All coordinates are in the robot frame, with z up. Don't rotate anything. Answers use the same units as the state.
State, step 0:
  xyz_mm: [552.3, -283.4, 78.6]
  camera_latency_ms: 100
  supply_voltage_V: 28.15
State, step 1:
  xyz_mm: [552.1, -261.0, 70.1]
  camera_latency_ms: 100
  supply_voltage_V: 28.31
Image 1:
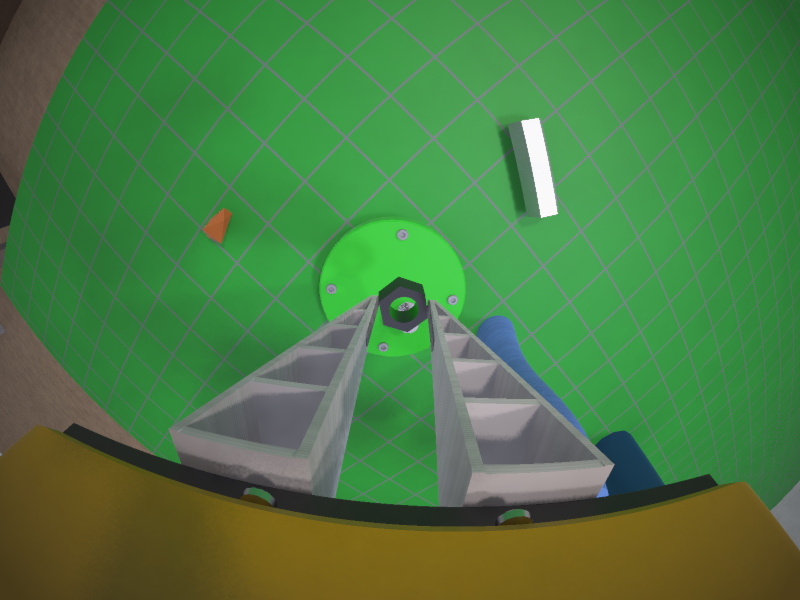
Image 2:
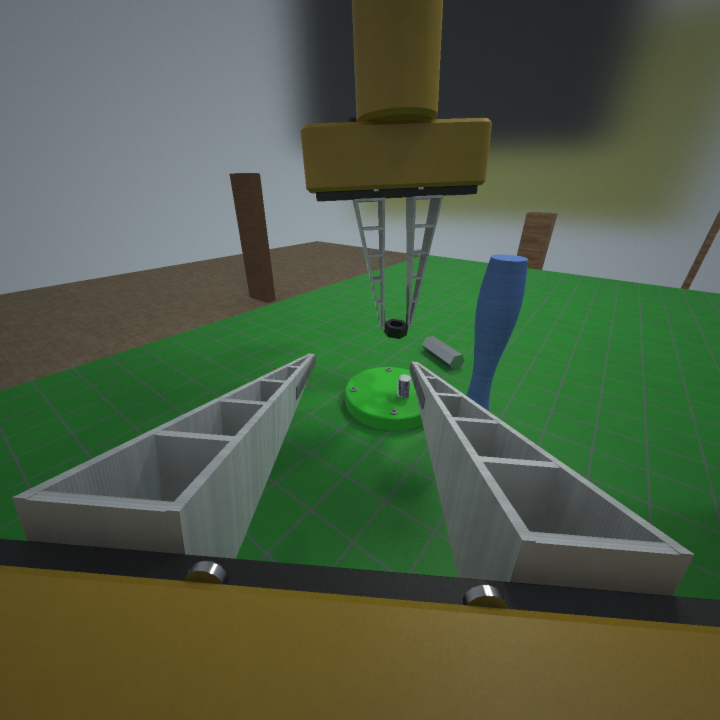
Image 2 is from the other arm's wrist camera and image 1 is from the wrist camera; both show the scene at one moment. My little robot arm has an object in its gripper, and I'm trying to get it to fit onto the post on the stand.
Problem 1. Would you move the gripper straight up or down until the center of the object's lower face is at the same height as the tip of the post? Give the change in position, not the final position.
[0.0, 0.0, -31.7]
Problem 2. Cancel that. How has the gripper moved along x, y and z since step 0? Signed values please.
[-0.2, 22.4, -8.5]
